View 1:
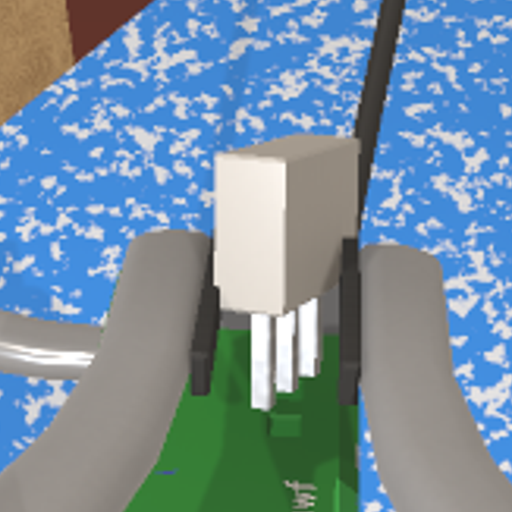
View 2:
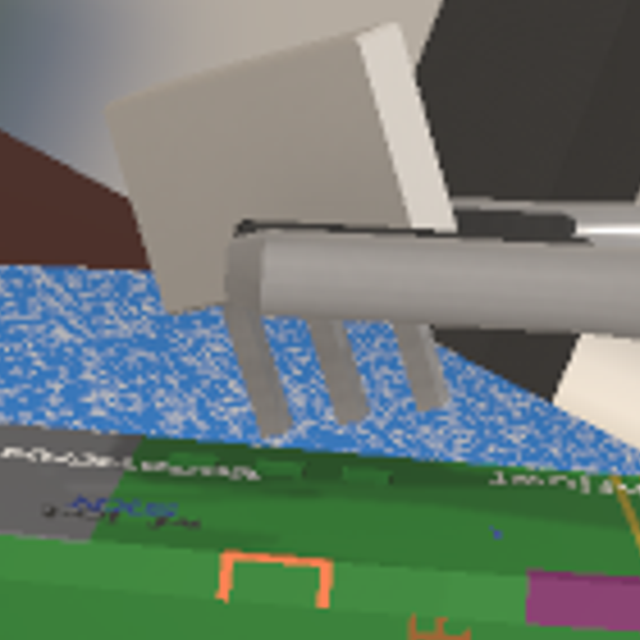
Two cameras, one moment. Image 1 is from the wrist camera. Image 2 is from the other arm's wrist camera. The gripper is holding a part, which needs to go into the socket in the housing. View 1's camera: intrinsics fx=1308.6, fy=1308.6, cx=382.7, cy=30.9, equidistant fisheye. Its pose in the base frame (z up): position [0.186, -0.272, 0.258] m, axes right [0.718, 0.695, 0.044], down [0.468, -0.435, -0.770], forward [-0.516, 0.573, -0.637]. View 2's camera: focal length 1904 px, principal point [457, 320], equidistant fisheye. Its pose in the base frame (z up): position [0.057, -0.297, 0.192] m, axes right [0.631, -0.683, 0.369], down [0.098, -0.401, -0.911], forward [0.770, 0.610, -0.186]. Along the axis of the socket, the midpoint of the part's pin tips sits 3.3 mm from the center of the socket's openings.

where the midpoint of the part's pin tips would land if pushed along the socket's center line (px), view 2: [350, 473]

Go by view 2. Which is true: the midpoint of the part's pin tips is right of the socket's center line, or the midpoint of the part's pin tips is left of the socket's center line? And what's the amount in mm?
right, 4.0 mm

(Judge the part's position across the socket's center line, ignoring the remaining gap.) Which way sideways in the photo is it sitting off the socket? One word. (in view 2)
right
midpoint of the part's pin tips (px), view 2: [354, 419]
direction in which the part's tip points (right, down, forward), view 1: [-0.03, 1.00, 0.04]
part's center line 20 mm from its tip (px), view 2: [255, 86]
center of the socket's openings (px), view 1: [286, 389]

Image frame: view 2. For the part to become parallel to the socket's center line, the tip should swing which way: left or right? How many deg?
left, 20.9°
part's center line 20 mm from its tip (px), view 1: [291, 161]
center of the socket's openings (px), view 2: [280, 468]
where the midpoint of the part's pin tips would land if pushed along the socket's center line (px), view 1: [286, 417]
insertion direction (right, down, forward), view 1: [-0.07, 0.92, 0.39]
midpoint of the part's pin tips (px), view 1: [287, 389]
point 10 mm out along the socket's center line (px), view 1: [289, 299]

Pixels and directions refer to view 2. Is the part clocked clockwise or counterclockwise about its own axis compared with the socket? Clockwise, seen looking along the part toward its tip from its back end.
clockwise

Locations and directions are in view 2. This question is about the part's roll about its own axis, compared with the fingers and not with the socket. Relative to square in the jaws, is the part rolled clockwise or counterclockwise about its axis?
clockwise
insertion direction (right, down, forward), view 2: [-0.09, 0.98, 0.18]

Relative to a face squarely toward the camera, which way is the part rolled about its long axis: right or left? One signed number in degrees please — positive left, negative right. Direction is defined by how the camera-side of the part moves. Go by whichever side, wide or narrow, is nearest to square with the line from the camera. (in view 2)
26.8
